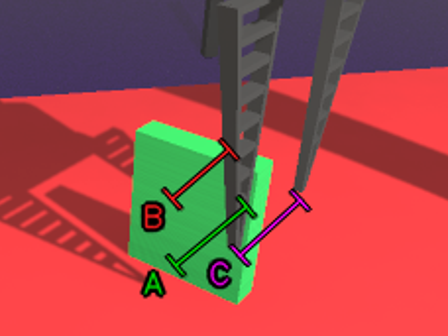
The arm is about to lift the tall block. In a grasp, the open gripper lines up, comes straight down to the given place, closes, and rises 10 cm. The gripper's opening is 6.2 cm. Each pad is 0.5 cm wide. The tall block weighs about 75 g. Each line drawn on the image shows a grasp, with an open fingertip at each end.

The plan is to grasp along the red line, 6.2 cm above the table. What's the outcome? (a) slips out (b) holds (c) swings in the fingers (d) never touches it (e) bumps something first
b
